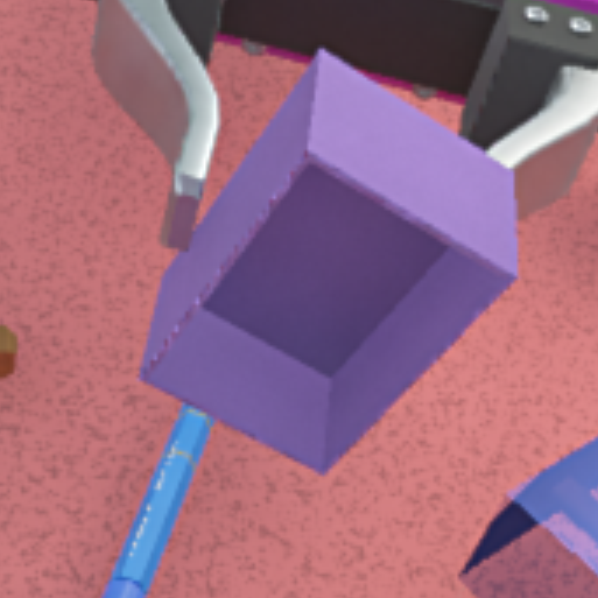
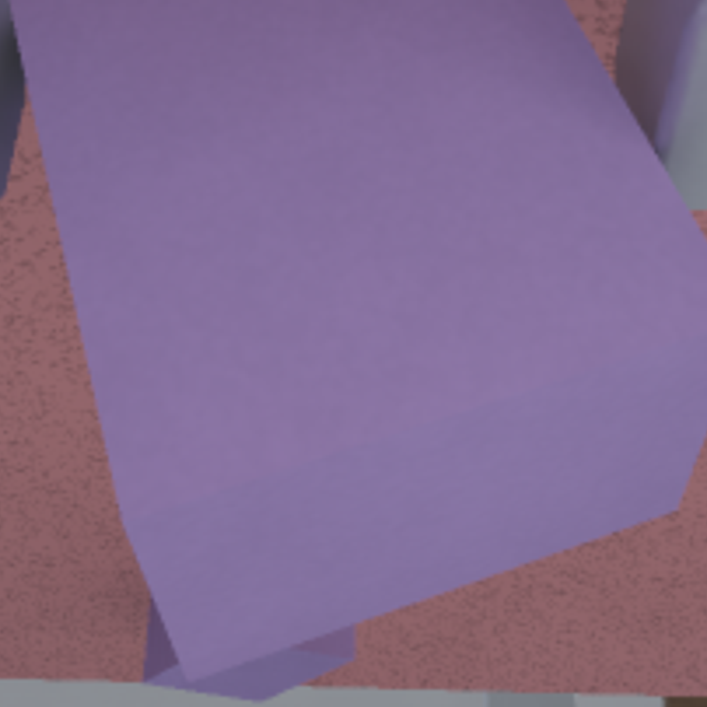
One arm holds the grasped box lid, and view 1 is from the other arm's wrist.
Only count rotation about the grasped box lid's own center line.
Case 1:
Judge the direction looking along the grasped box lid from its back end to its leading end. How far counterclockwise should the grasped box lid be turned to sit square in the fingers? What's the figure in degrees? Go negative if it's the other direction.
-18
